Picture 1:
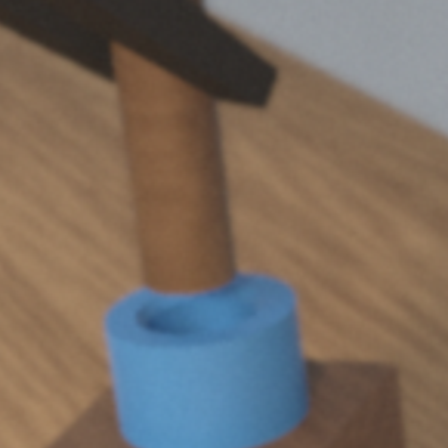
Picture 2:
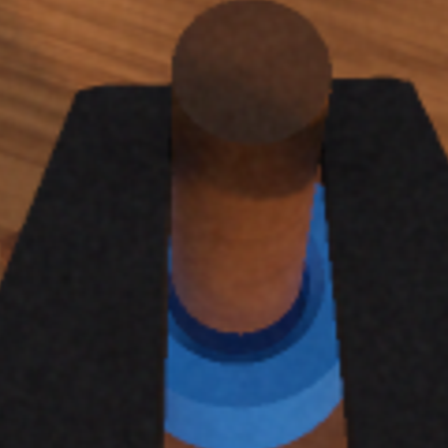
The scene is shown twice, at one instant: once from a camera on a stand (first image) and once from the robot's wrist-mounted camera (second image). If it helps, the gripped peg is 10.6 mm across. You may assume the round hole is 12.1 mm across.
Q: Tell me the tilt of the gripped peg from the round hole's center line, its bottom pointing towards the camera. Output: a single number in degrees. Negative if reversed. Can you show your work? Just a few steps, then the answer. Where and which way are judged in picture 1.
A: Bottom at [190, 276]
20 mm back along its center line: [168, 105]
If it were straight, that would be at [165, 104]
The difference has a component of 1.2 px closer to the camera
At about 2.69 px/mm, that's 1.2 / 2.69 = 0.4 mm
Its back end leans asin(0.4 / 20) = 1° that way, so its bottom points farther from the camera
Answer: -1
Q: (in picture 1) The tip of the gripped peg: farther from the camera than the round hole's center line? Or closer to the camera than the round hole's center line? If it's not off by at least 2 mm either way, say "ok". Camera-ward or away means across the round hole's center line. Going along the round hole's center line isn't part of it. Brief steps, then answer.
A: Picture 1: bottom at [190, 276], round hole at [199, 308]
Picture 2: bottom at [236, 269], round hole at [236, 278]
Let g be the gap along the axis, d the offset away from picture 1's camera, and s the offset to the right in picture 1
s ≈ -0.6 mm
In picture 1 it looks 3.7 mm out along the axis: 0.93 g + 0.37 d = 3.7
In picture 2 it looks 0.0 mm across the axis (right is positive): -0.78 d + 0.63 s = 0.0
Solving: g = 4.2 mm, d = -0.5 mm
Answer: ok
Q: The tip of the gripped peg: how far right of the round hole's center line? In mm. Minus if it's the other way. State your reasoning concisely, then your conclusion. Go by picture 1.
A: Bottom at [190, 276], round hole at [199, 308]
Gap along the axis ≈ 4.2 mm
Pushed straight in, it lands at [195, 311]
Its miss has a component of 5.0 px left
Scale that way ≈ 8.97 px/mm
Offset = 5.0 / 8.97 = 0.6 mm
Answer: -0.6
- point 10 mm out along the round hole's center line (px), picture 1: [187, 225]
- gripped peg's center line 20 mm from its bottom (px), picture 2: [243, 174]
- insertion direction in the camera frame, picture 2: [0.04, 0.52, 0.85]
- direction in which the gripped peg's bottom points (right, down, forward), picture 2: [0.01, 0.52, 0.85]
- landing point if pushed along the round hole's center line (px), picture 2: [236, 286]
